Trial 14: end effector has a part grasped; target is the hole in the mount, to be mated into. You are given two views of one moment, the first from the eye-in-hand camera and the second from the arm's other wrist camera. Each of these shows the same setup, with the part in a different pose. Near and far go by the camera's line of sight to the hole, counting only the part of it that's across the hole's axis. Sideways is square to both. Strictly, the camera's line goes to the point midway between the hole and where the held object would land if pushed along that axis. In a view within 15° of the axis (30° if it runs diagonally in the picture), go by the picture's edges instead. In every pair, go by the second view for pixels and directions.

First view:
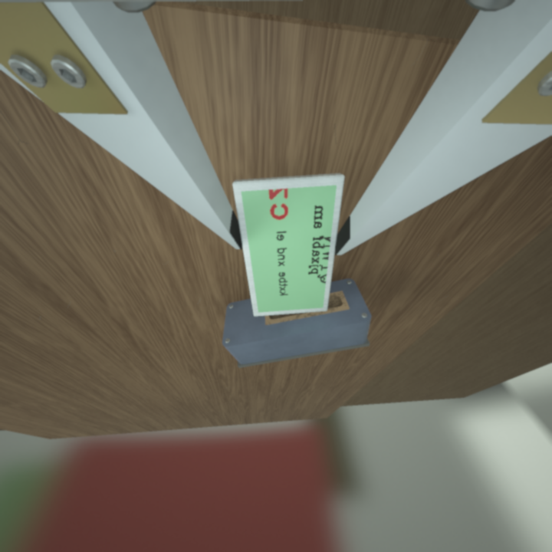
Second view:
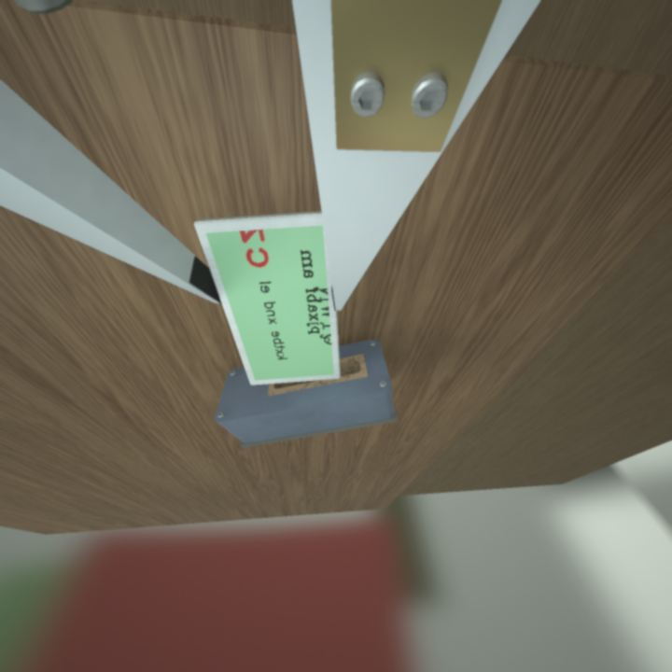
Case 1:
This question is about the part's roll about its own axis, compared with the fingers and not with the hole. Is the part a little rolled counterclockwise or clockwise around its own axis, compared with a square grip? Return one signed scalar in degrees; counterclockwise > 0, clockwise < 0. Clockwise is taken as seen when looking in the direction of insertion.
7
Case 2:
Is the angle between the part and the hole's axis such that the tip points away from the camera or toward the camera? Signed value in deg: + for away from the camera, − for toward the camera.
-5
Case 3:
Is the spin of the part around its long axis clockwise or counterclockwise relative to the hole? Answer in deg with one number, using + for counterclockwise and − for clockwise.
0
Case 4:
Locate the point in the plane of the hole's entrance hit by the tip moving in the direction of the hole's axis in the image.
(299, 384)
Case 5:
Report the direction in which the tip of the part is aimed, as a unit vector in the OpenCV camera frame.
[0.05, 0.82, 0.56]

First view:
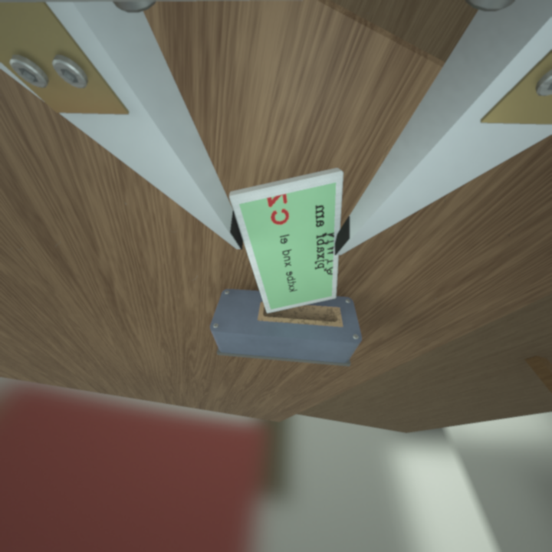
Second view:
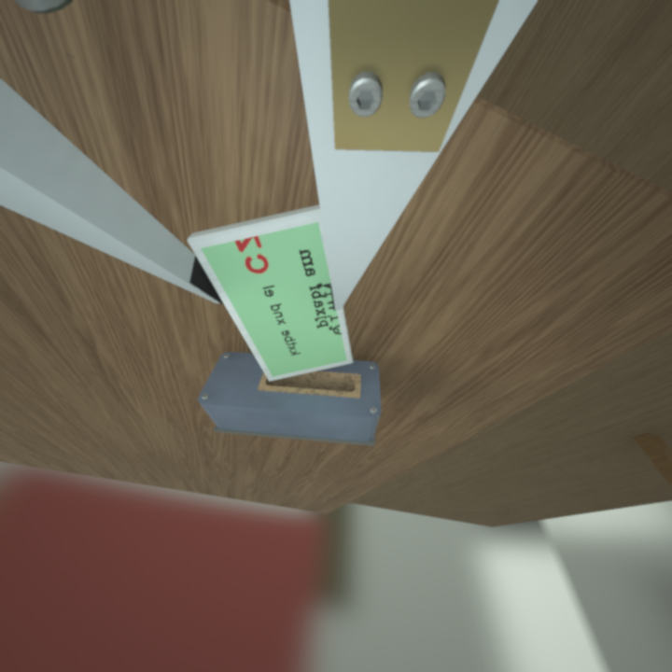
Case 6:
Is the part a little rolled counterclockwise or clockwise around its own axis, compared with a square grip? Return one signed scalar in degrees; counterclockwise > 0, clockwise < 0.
13
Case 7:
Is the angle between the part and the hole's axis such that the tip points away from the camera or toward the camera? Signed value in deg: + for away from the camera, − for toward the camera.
-4
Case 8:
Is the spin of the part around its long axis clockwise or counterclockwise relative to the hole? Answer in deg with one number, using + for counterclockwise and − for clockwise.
13
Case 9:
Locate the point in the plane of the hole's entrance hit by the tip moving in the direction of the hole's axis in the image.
(311, 375)
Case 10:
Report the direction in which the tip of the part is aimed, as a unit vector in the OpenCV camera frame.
[0.17, 0.72, 0.67]

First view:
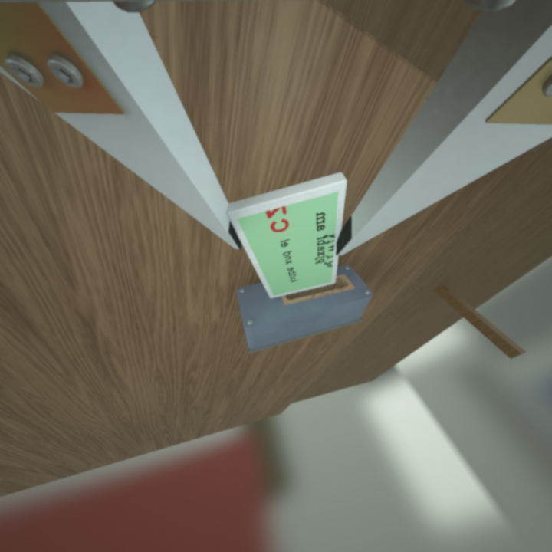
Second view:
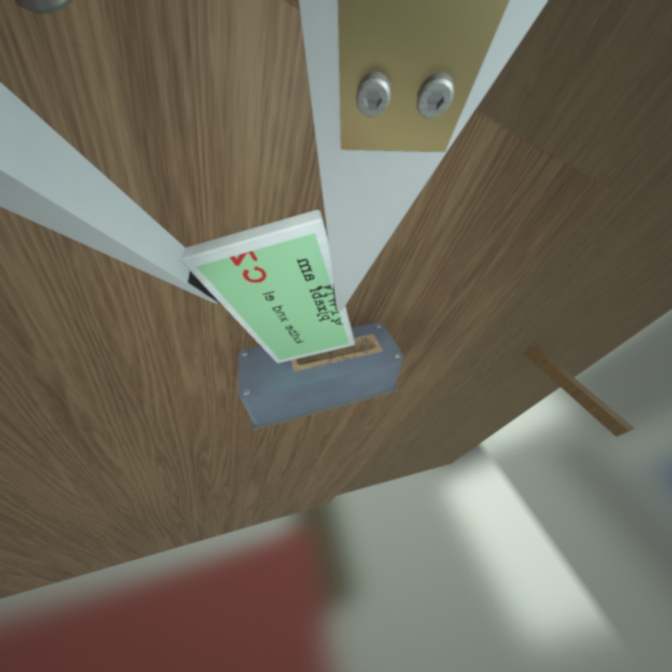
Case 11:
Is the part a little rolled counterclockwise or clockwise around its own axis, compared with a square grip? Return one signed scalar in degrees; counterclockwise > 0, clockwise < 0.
14
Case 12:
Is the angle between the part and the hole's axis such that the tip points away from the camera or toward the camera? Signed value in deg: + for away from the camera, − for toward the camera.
13
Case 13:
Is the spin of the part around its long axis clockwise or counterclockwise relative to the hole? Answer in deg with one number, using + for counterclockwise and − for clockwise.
-9
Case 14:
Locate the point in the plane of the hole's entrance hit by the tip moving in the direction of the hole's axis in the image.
(315, 356)
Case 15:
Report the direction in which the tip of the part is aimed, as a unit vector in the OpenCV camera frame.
[0.20, 0.51, 0.83]

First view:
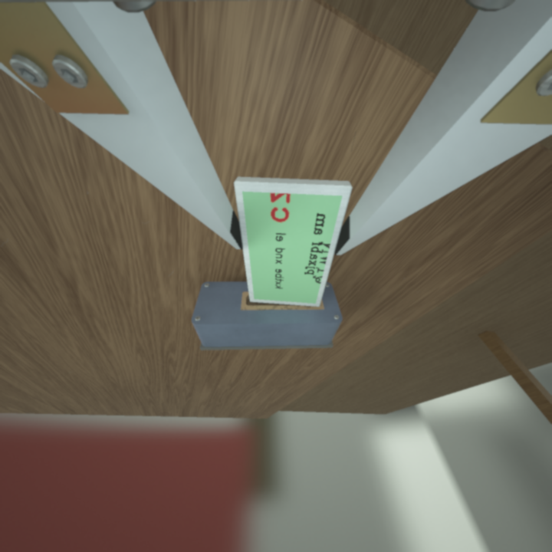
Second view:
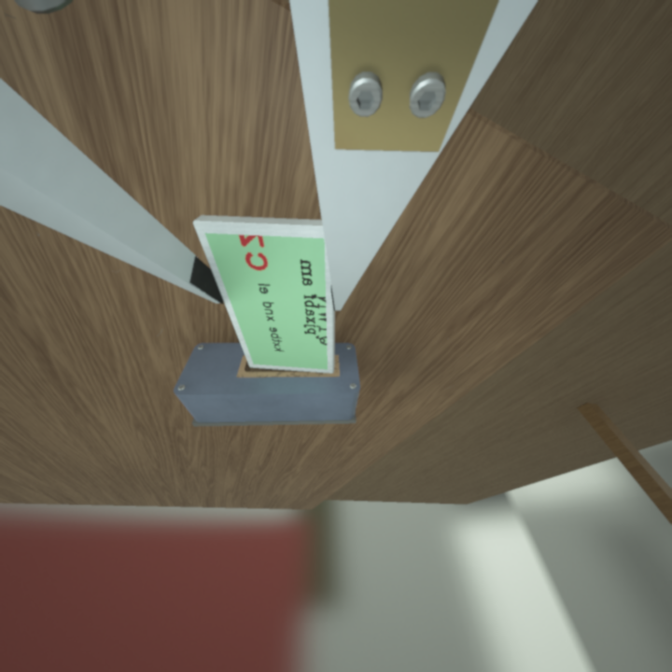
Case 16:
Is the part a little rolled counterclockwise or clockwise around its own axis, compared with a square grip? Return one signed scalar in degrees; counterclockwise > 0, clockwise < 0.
0
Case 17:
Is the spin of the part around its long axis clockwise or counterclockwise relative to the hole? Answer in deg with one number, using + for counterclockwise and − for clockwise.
-7
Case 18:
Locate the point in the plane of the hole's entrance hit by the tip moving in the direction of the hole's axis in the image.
(292, 367)
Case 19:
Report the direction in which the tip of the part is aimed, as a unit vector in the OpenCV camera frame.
[-0.01, 0.71, 0.71]

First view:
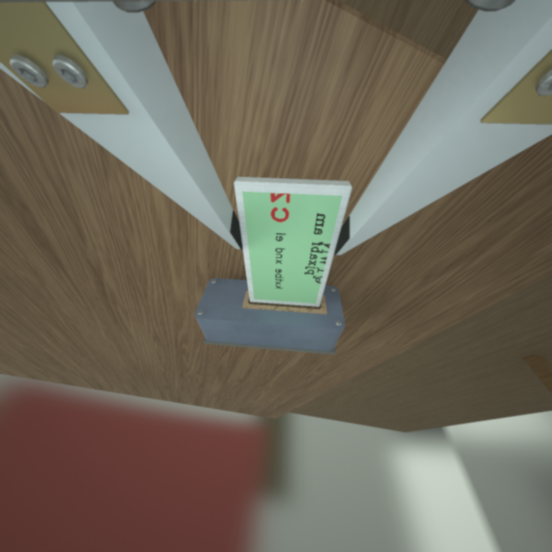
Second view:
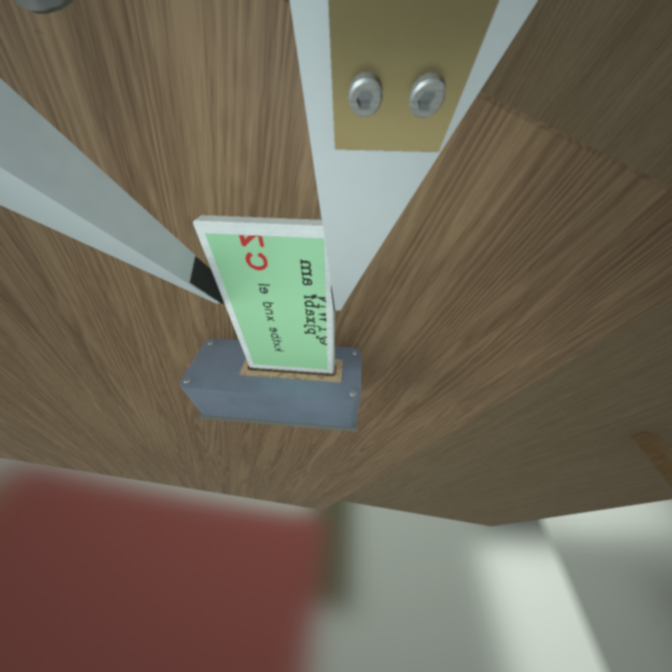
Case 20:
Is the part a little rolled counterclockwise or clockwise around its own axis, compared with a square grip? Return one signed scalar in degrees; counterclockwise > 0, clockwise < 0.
0
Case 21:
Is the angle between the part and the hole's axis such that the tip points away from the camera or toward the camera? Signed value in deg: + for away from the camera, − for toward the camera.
0
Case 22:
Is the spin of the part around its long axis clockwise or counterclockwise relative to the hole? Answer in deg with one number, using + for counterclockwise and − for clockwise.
0
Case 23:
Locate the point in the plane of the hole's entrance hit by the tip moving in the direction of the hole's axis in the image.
(292, 366)
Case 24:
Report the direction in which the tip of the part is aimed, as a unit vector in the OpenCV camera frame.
[-0.01, 0.71, 0.71]

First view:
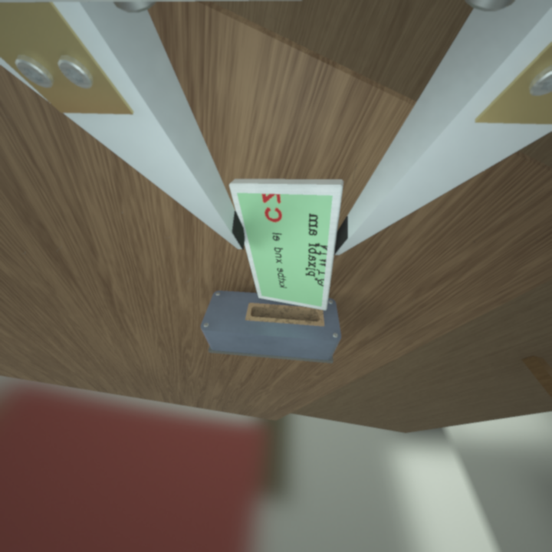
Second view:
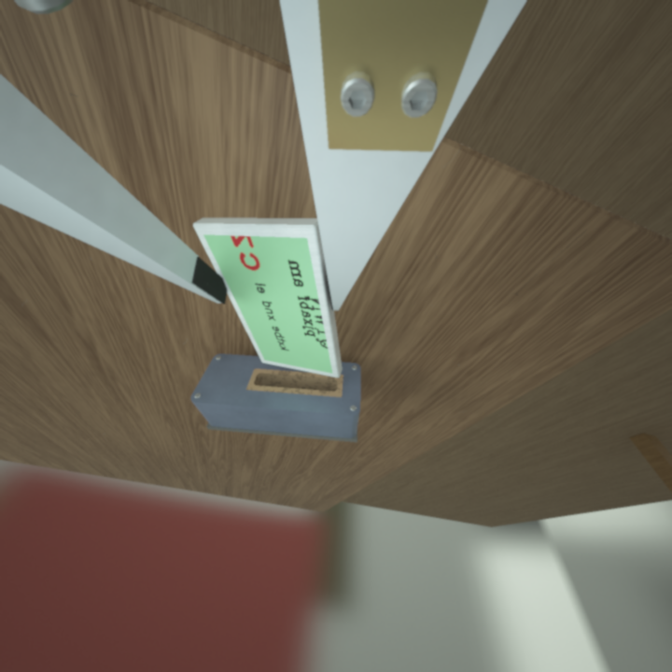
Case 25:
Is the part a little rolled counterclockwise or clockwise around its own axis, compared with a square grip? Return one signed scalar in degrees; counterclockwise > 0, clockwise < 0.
-13
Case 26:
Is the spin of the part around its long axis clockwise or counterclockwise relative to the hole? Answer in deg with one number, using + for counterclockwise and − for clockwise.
-13
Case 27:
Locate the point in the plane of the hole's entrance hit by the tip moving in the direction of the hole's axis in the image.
(303, 380)
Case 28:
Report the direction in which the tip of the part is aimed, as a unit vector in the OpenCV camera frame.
[0.10, 0.70, 0.70]
